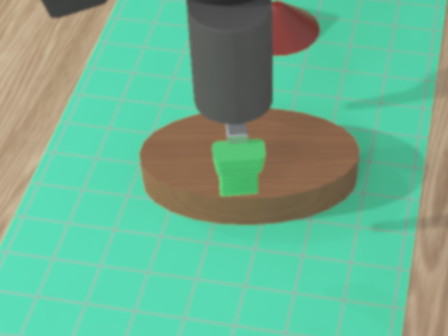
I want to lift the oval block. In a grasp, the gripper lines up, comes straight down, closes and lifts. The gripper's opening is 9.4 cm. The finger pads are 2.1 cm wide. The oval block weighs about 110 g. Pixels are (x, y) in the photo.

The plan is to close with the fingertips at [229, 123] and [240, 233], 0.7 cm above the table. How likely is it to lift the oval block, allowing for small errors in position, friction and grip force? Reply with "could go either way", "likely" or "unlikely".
likely
